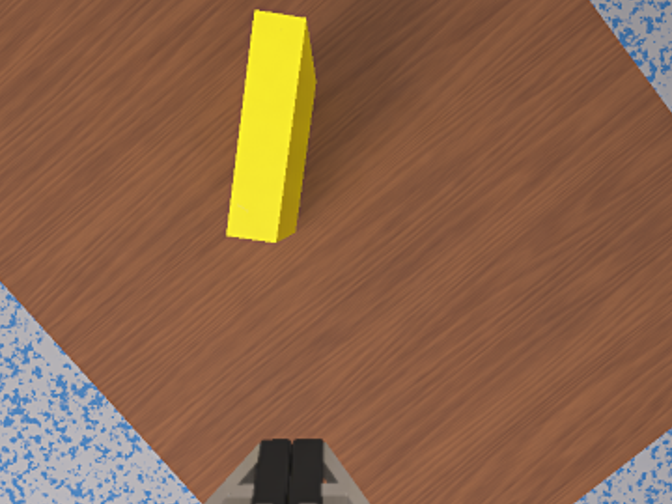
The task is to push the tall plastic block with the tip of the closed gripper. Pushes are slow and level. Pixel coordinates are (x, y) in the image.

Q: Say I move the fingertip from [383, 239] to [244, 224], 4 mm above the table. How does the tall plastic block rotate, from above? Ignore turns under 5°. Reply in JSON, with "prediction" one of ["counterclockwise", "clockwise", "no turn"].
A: {"prediction": "clockwise"}
